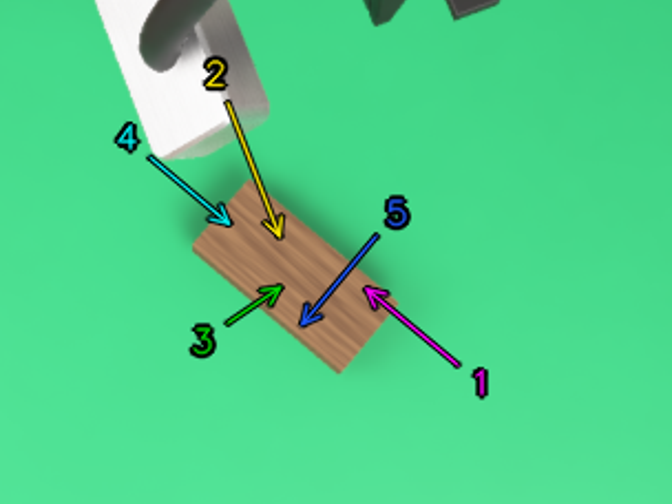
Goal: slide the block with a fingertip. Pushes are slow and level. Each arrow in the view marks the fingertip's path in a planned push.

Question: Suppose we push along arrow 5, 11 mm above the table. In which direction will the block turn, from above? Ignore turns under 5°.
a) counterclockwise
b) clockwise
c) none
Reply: b
